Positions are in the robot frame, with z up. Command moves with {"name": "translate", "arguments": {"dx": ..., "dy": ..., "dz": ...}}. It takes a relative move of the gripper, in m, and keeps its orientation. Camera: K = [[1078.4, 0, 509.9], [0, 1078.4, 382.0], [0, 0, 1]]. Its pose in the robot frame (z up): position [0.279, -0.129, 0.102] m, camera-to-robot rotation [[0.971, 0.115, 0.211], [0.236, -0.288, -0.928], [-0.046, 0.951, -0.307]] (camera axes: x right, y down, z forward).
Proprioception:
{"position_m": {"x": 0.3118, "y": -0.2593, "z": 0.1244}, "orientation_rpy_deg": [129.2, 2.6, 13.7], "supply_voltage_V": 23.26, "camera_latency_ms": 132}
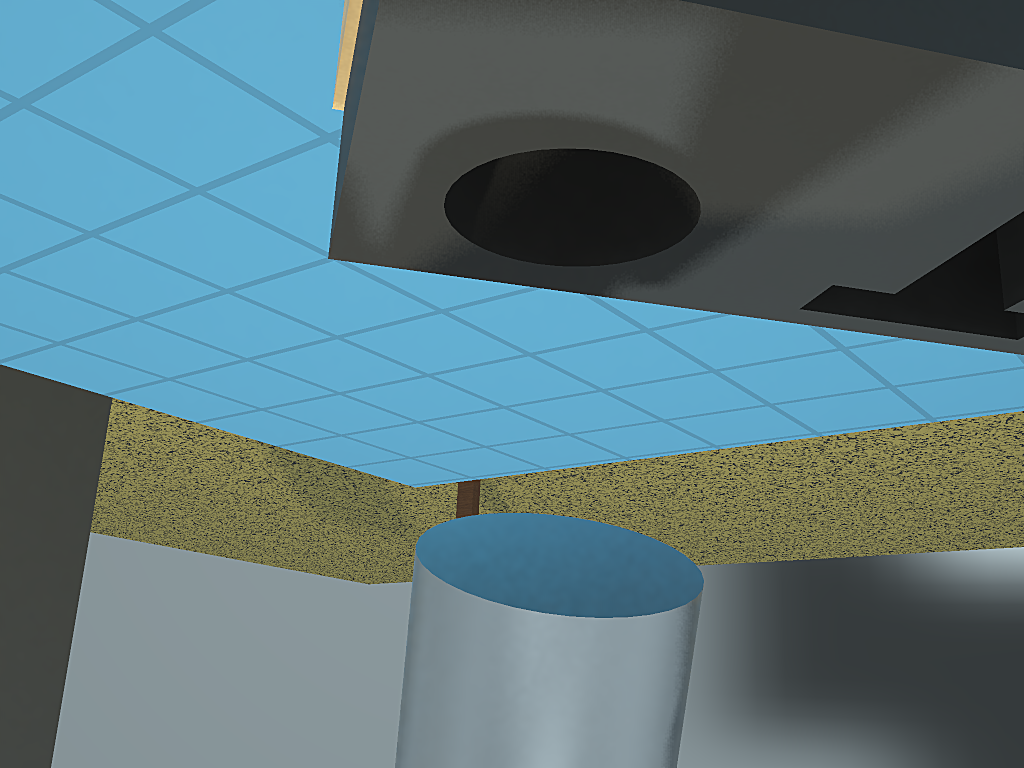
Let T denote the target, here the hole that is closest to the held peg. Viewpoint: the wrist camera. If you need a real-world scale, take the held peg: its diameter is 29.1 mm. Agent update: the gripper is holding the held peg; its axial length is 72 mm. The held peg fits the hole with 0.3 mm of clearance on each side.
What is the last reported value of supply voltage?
23.26 V
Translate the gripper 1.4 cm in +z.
{"name": "translate", "arguments": {"dx": 0.0000, "dy": 0.0000, "dz": 0.0140}}
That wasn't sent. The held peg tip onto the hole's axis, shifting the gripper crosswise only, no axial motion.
{"name": "translate", "arguments": {"dx": 0.0013, "dy": -0.0042, "dz": 0.0000}}
